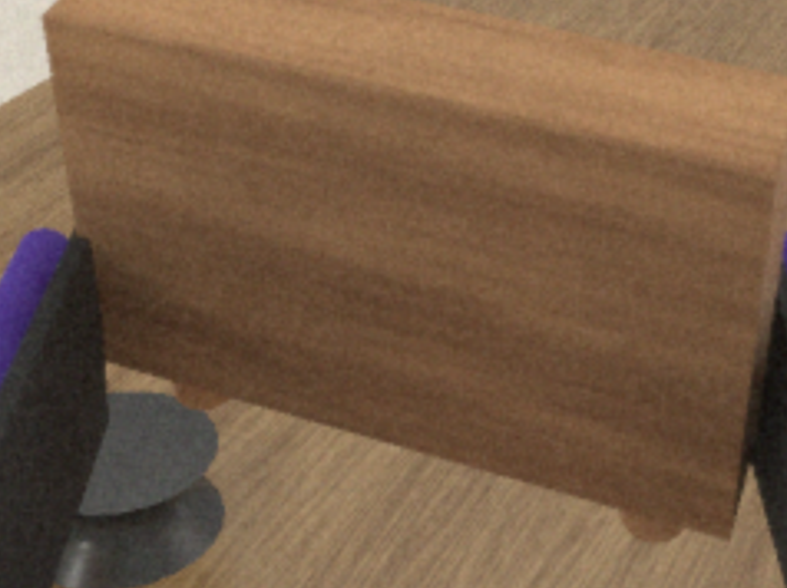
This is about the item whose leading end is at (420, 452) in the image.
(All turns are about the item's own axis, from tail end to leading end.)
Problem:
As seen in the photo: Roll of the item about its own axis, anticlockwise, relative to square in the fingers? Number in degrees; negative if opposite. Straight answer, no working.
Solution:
-20
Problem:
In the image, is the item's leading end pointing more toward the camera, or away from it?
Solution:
away
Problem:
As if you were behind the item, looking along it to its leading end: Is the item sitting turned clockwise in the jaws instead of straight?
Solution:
yes
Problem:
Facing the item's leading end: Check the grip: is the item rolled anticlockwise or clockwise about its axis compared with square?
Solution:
anticlockwise
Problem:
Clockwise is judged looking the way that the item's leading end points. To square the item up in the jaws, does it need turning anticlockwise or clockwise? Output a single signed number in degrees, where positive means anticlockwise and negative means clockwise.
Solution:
20
